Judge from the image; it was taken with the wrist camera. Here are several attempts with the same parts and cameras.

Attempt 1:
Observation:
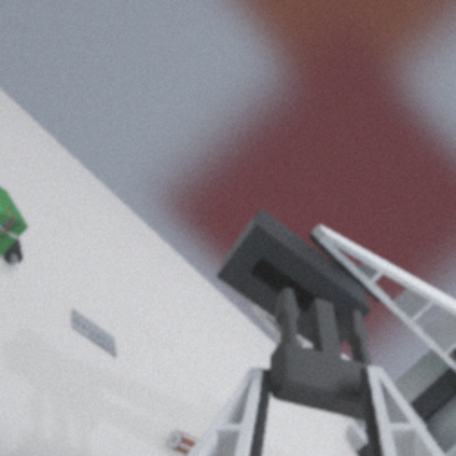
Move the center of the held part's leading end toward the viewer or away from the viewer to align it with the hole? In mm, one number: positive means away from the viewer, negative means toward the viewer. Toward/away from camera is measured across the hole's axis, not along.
-3.0
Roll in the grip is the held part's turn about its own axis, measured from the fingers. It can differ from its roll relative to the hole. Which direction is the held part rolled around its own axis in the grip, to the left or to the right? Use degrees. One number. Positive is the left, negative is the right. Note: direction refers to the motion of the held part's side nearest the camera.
-27.8
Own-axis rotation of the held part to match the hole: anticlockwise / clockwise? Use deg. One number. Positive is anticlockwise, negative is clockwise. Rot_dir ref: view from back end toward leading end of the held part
-12.2
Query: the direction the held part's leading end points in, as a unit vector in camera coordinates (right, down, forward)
[-0.09, -0.70, 0.71]

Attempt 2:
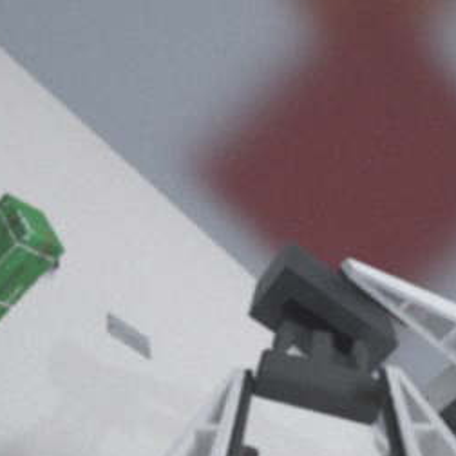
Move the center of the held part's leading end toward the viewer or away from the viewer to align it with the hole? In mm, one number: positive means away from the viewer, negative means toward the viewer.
-1.7
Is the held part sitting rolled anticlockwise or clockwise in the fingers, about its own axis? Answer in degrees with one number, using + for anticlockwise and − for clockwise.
-15.4
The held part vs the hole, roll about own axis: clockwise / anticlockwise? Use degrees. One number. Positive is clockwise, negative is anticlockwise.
-21.6
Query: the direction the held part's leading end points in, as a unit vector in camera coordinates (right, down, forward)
[0.05, -0.38, 0.92]

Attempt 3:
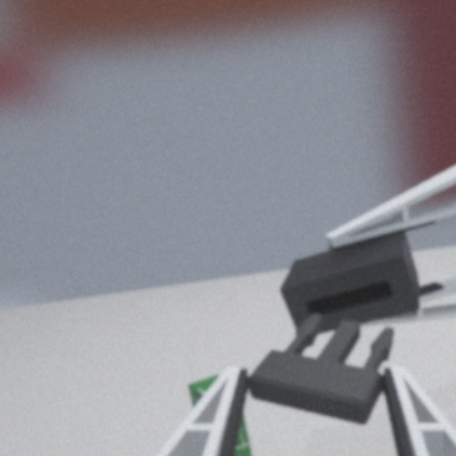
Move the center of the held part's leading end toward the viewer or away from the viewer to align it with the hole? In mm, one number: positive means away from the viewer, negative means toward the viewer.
1.8
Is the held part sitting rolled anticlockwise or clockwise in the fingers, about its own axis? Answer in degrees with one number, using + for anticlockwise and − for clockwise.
2.5
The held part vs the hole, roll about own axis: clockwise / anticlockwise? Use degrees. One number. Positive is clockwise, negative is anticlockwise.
18.7
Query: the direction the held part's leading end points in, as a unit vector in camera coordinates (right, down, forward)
[0.38, -0.49, 0.78]
